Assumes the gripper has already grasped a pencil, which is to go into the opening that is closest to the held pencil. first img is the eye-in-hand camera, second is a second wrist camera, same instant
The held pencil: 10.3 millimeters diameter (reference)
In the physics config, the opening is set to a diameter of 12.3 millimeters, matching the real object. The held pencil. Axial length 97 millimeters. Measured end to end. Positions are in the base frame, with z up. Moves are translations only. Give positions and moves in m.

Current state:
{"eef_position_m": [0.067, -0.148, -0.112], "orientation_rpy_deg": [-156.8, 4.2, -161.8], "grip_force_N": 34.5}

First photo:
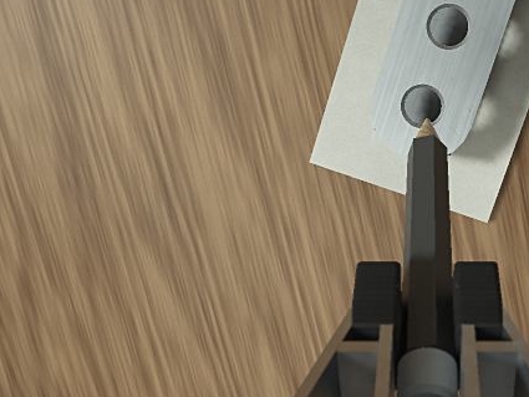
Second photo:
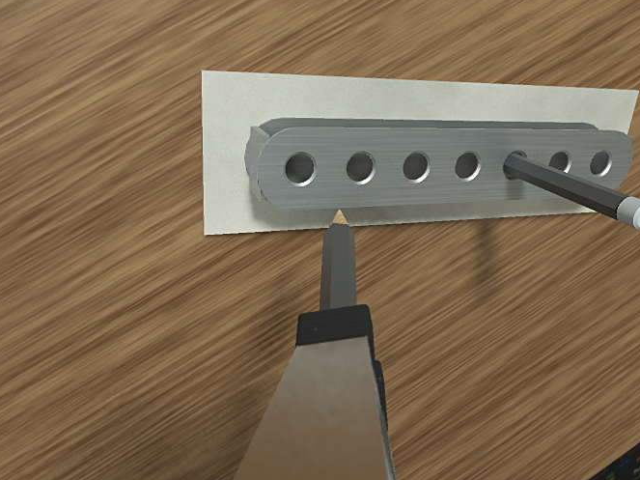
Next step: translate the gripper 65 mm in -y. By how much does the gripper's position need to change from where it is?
[0.000, -0.065, 0.000]
